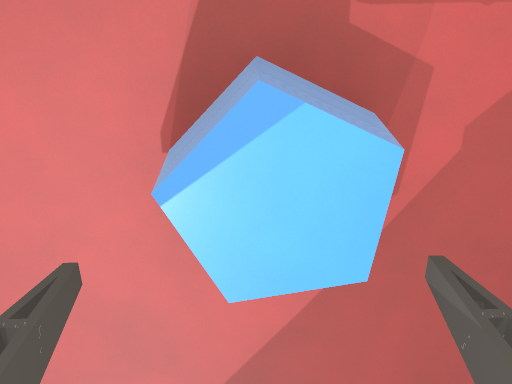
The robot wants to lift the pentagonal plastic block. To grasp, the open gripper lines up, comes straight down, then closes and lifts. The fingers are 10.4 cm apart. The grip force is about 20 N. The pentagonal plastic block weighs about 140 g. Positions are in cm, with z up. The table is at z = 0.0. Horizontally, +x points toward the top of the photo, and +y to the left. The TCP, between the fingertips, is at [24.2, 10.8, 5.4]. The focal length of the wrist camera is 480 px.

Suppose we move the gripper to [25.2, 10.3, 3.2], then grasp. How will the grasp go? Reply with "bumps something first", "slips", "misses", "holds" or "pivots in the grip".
holds
